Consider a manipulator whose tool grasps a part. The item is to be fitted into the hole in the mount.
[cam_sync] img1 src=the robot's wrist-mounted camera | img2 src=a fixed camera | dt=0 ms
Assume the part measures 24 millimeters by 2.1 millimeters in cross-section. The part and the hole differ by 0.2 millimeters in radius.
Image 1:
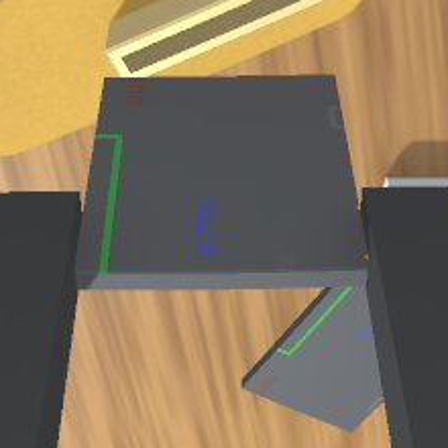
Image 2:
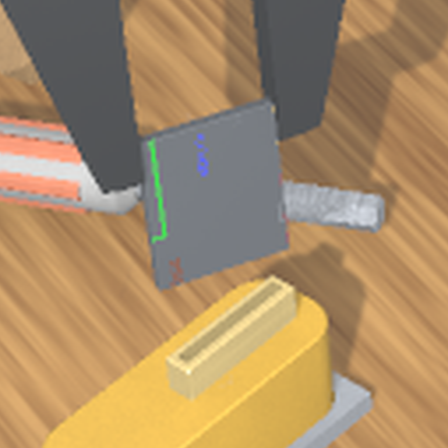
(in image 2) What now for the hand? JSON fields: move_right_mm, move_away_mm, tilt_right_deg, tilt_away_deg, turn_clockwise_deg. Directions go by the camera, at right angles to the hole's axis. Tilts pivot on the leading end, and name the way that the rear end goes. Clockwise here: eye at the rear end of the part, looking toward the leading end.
{"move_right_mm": 0.1, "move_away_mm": 0.1, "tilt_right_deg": 0, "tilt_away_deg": -1, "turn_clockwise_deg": -25}
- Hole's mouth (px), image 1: (220, 25)
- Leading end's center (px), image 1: (219, 83)
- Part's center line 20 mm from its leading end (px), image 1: (221, 195)
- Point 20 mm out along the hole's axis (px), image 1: (222, 120)
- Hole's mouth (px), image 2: (230, 321)
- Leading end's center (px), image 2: (222, 267)
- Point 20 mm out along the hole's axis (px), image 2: (220, 234)
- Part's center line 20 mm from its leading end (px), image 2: (211, 176)
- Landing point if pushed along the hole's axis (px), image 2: (229, 322)
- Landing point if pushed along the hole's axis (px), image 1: (218, 25)
